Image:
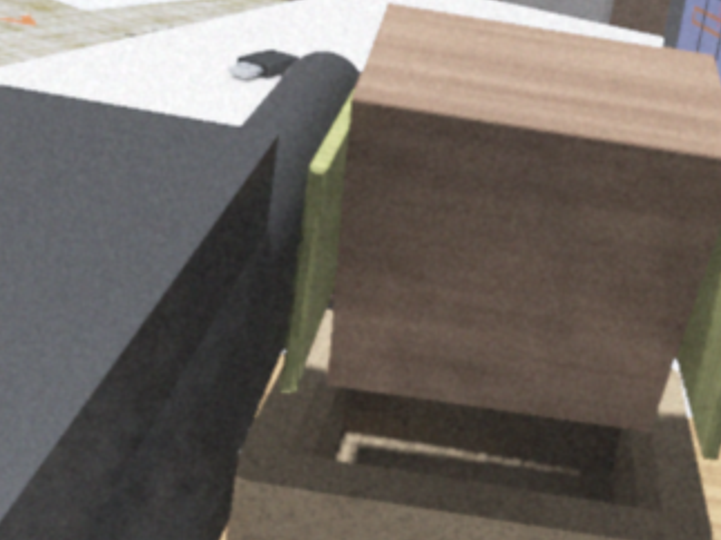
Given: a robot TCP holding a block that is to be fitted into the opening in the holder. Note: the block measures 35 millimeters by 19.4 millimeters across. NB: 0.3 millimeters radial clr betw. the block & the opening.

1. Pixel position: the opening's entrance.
[484, 412]
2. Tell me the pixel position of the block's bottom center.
[495, 341]
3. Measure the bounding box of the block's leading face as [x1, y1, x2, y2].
[326, 261, 650, 433]
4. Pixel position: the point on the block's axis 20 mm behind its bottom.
[523, 206]
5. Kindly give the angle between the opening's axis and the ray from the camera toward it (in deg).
55
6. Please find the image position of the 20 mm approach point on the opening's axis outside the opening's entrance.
[509, 257]
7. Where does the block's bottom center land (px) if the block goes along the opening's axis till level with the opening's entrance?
[485, 407]
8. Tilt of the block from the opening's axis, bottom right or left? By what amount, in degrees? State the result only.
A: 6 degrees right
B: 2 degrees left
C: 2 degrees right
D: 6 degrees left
B
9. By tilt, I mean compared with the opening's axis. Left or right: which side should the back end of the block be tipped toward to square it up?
Left
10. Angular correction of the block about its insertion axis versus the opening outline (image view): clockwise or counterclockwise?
clockwise
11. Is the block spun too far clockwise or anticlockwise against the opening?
anticlockwise
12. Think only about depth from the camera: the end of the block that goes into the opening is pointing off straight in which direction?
Away from the camera
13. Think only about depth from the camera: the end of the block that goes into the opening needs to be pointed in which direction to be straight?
Toward the camera
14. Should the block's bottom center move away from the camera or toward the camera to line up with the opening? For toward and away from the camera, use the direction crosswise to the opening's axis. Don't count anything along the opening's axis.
toward
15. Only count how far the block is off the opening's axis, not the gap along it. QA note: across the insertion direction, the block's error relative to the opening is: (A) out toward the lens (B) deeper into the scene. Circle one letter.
B
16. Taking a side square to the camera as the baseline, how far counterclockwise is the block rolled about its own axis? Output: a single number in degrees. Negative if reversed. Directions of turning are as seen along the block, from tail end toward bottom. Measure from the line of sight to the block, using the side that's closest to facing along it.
+5
